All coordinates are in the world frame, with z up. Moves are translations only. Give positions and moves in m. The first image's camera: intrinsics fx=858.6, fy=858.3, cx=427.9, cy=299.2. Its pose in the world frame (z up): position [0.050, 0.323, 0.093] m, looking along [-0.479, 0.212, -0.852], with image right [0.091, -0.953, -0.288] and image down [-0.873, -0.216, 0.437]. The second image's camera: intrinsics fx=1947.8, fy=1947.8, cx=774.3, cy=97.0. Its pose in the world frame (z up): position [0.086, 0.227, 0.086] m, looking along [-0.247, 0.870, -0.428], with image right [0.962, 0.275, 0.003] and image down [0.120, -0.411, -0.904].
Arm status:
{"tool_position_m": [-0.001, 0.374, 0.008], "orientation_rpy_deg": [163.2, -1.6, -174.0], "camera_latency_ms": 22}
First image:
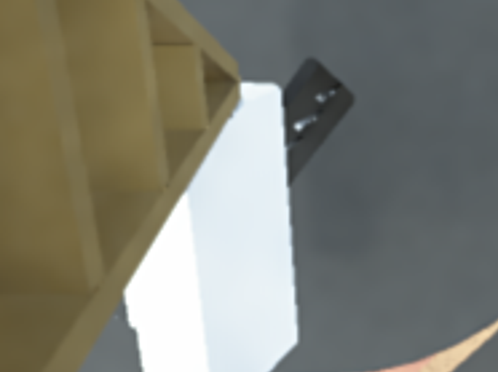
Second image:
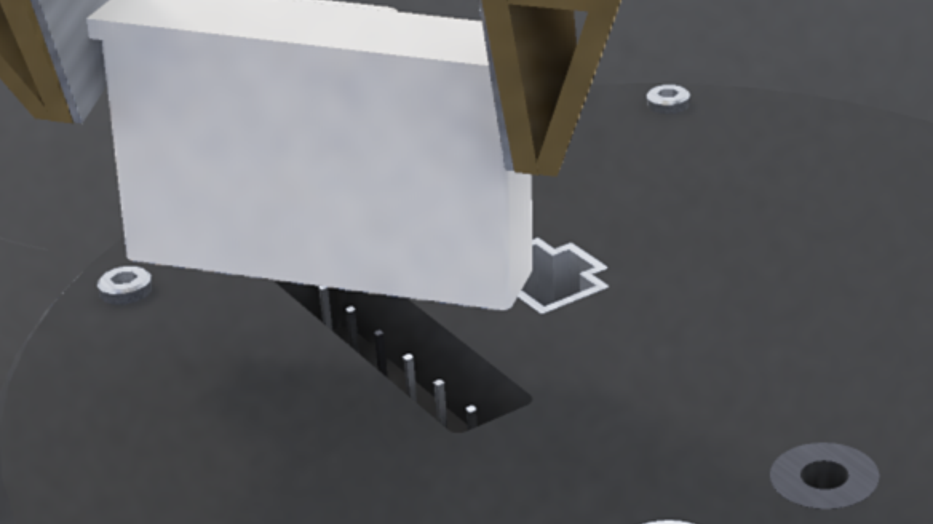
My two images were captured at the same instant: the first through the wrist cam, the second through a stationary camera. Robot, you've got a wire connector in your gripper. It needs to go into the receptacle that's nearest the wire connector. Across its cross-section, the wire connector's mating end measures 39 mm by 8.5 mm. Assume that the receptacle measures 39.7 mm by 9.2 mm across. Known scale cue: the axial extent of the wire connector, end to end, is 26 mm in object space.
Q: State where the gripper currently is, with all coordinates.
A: [-0.001, 0.374, 0.008]
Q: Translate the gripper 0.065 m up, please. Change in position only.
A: [0.000, 0.000, 0.065]
